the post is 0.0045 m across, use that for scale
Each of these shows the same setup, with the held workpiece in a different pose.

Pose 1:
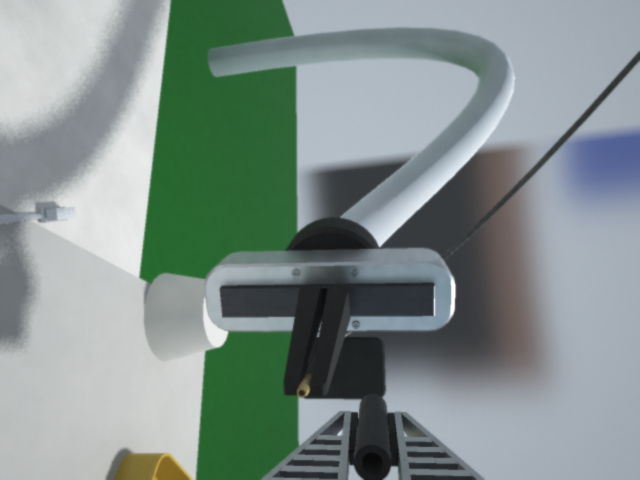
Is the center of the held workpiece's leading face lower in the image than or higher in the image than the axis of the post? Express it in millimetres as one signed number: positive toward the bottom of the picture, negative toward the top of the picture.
-2.3

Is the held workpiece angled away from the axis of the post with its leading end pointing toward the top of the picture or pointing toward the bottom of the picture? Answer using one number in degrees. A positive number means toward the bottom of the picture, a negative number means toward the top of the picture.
-3
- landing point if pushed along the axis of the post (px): [372, 388]
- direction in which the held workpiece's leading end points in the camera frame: [0.12, 0.02, 0.99]

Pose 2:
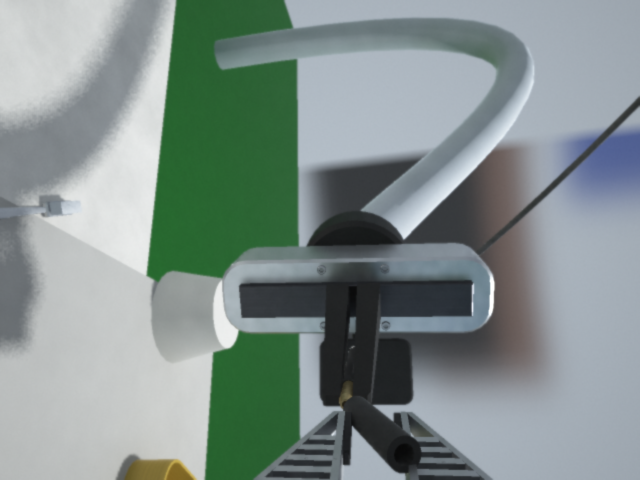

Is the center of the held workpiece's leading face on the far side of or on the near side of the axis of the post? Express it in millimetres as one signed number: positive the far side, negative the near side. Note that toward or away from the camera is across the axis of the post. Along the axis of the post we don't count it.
-0.8

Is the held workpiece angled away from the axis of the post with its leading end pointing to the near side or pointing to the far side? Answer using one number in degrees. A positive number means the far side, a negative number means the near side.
+4
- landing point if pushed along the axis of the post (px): [356, 404]
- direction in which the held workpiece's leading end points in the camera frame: [-0.21, 0.08, 0.97]
